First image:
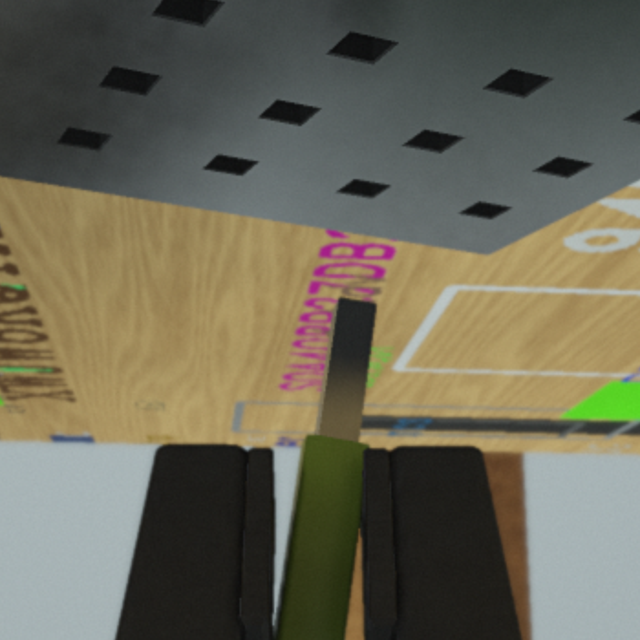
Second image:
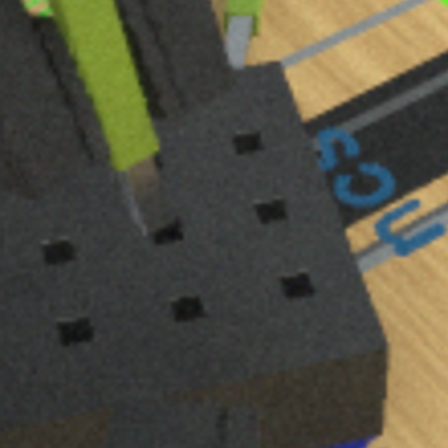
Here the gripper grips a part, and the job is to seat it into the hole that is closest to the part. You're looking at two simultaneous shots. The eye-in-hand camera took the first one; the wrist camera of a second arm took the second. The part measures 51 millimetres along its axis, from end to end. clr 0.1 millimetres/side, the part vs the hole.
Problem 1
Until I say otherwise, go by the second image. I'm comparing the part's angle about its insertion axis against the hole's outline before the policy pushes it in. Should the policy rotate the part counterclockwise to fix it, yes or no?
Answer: No.
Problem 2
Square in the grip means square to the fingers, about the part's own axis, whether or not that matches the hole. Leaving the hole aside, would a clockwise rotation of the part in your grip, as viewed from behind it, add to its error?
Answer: Yes
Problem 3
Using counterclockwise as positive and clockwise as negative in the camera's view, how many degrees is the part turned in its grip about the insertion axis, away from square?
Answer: -8°
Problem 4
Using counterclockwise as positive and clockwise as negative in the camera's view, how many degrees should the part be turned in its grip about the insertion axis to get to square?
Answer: +8°
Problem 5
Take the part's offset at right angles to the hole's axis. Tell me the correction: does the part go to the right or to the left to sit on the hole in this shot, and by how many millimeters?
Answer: To the right, 3 millimeters
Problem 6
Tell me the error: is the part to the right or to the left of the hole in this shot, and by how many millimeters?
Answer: To the left, 3 millimeters
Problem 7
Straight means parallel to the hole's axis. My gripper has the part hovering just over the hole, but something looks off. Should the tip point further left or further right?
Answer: Further left.
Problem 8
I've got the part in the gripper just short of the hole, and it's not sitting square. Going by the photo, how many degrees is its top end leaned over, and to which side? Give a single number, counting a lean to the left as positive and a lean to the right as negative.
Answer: 9°
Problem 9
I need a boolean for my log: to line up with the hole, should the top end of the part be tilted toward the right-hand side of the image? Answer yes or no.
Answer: yes
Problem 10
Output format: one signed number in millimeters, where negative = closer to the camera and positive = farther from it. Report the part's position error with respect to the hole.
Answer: 3
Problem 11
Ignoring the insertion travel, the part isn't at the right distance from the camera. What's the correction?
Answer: Bring it closer to the camera.
